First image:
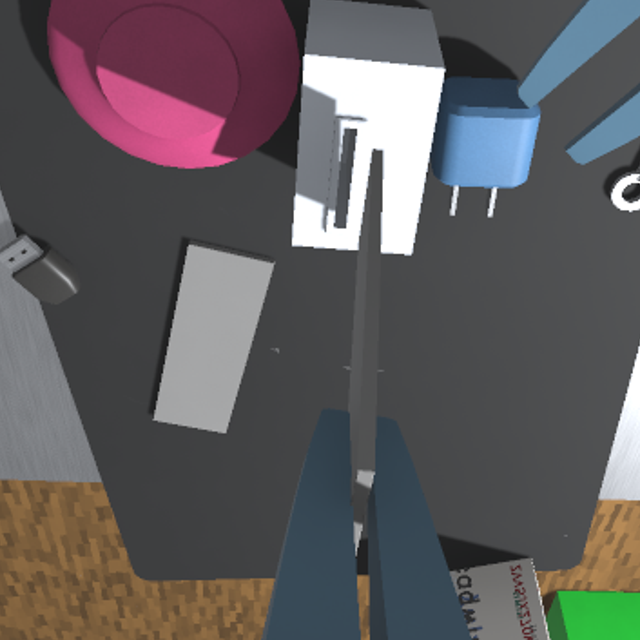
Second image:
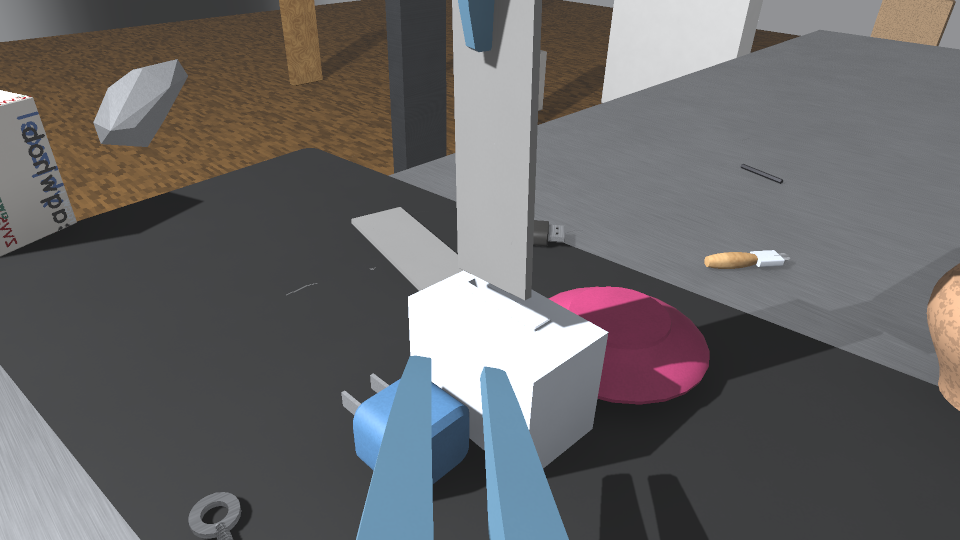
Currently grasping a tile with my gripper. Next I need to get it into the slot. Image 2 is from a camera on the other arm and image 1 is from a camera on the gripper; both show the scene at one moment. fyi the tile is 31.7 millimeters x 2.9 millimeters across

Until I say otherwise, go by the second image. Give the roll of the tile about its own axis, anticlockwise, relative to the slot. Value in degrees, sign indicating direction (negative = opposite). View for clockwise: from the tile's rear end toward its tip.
-1
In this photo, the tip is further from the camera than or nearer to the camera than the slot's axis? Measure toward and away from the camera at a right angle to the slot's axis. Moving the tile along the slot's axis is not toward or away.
Nearer
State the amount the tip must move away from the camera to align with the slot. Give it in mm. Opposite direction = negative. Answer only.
6
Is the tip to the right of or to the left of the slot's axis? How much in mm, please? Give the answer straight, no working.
Left, 4 mm
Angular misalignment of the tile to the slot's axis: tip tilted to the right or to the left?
Right
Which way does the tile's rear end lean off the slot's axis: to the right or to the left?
Left
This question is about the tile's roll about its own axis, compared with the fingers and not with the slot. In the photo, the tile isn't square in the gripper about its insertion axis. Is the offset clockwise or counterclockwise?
Counterclockwise
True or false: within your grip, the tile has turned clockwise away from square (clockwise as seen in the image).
False
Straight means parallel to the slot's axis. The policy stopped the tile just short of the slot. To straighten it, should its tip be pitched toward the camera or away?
Its tip should be pitched away from the camera.
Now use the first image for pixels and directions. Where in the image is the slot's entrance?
x=345, y=180
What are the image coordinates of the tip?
x=370, y=198
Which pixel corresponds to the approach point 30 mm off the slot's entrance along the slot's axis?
x=344, y=241
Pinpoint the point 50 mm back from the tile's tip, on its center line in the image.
x=364, y=331
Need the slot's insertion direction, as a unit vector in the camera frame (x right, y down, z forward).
[-0.02, -0.62, 0.79]
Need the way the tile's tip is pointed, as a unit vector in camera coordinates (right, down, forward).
[0.03, -0.68, 0.73]
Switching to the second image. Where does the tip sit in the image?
x=492, y=282
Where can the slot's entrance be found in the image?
x=503, y=298
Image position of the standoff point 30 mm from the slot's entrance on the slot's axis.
x=507, y=222
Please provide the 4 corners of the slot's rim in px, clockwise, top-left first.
x=467, y=281, x=475, y=278, x=541, y=317, x=534, y=321
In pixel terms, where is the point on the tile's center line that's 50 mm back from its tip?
x=493, y=132
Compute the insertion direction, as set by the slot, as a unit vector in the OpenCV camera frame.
[-0.01, 0.86, 0.52]
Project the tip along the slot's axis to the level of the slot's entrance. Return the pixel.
x=491, y=308
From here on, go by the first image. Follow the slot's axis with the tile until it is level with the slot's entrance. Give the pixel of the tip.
x=369, y=178
